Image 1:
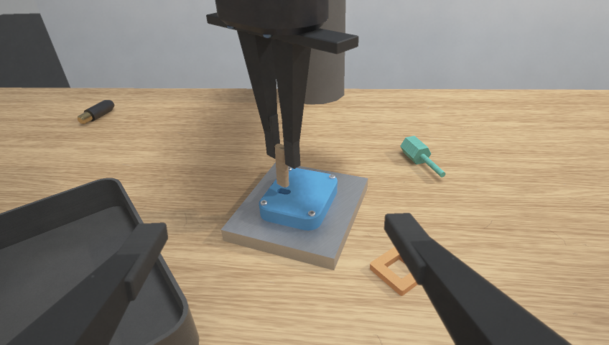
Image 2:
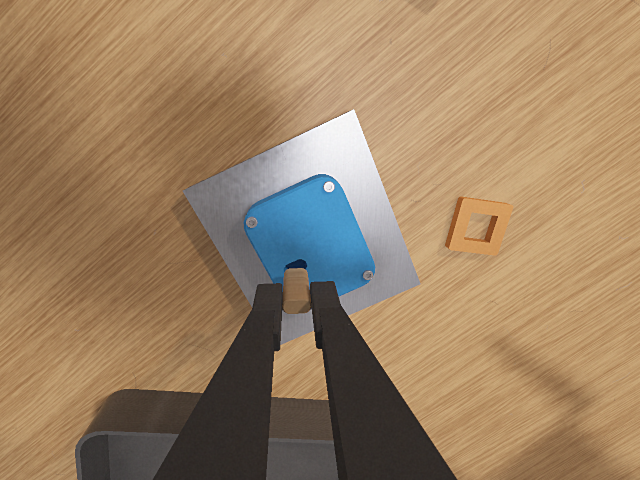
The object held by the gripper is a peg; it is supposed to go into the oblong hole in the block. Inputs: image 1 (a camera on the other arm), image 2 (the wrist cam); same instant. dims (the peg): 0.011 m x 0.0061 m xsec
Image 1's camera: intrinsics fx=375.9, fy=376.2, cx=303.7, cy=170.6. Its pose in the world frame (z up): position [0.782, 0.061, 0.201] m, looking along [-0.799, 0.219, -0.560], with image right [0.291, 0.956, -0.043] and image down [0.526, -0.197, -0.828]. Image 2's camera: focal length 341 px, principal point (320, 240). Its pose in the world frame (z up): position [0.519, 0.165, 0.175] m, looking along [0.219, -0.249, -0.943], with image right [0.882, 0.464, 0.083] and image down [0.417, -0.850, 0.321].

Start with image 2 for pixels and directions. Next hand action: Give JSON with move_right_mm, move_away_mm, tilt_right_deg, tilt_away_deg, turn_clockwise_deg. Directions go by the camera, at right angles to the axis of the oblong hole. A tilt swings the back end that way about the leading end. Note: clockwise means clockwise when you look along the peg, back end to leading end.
{"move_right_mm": -0.1, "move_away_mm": -0.2, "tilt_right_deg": 0, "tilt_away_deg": 3, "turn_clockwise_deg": -24}
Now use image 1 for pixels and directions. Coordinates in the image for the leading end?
(282, 184)
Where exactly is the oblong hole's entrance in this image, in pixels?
(283, 191)
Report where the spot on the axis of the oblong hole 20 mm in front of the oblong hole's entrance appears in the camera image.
(281, 170)
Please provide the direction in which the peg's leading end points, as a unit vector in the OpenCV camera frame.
[0.01, 0.85, 0.53]
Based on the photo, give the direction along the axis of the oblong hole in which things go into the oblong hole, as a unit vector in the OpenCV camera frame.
[0.04, 0.83, 0.56]
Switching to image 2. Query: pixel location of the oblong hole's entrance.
(295, 267)
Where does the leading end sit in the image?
(295, 274)
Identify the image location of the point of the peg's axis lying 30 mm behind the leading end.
(296, 303)
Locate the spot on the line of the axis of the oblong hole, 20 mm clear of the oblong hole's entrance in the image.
(296, 286)
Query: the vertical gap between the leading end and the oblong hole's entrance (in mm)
7 mm
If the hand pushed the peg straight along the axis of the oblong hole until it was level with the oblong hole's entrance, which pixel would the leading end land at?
(295, 268)
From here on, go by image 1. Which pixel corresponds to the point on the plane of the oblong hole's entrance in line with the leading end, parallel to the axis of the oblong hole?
(283, 191)
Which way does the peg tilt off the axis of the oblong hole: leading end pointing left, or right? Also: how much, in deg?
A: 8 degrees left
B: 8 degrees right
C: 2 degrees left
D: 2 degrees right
C
